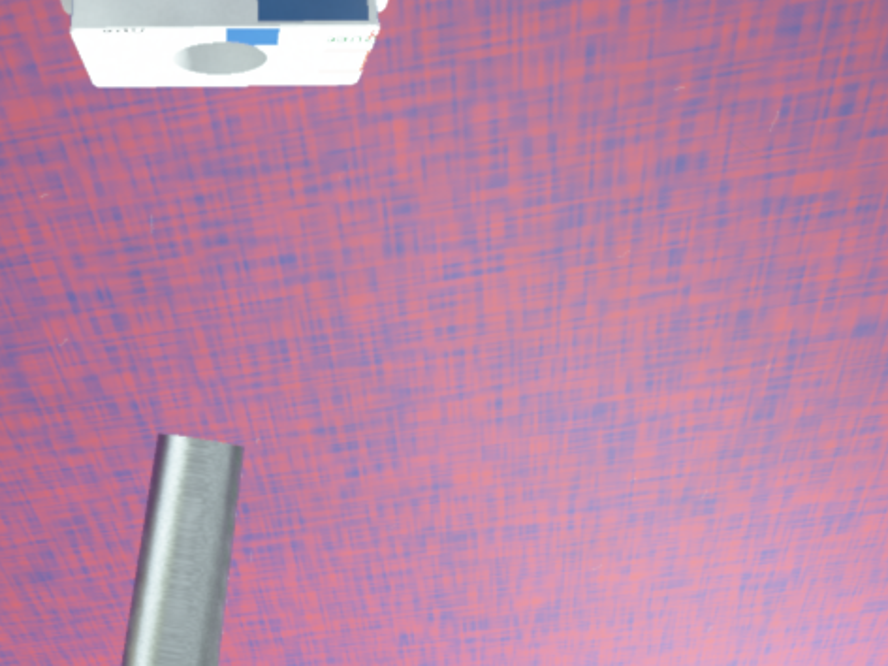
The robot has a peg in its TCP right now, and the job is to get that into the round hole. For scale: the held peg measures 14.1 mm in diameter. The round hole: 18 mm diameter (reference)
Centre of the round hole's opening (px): (220,59)
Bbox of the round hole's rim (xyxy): [172, 41, 267, 75]
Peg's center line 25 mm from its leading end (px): (176,620)
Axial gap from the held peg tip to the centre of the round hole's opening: 66.3 mm
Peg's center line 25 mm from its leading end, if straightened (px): (201,619)
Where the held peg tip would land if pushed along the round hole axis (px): (200,53)
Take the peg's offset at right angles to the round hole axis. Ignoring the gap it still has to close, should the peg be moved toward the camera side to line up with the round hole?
No
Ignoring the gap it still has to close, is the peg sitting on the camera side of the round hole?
Yes
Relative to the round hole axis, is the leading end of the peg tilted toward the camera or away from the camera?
Away
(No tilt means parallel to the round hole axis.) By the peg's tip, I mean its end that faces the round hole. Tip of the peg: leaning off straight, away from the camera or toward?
Away
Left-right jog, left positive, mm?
-3.6 mm
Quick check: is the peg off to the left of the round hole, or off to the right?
It's off to the left.
